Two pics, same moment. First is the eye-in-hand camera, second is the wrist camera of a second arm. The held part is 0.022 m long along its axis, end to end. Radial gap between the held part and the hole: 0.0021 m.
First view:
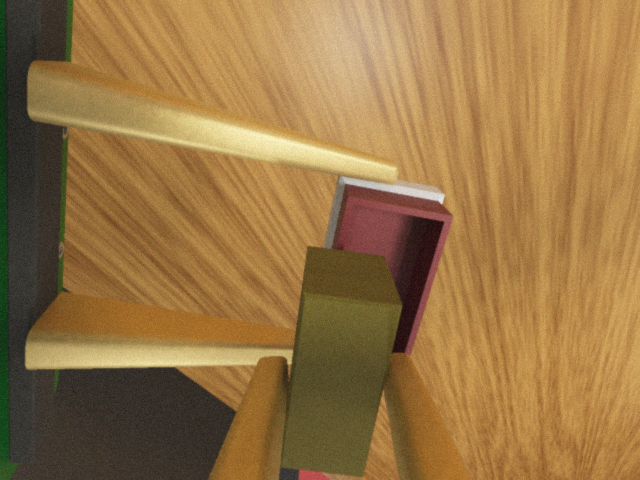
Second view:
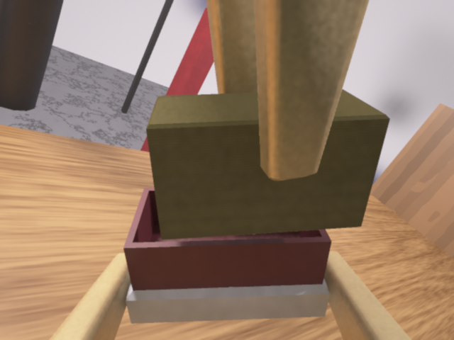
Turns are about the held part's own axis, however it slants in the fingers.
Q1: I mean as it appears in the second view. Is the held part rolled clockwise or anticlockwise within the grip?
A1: clockwise

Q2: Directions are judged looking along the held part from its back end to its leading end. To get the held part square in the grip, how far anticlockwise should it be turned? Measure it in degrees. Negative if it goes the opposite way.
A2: 10
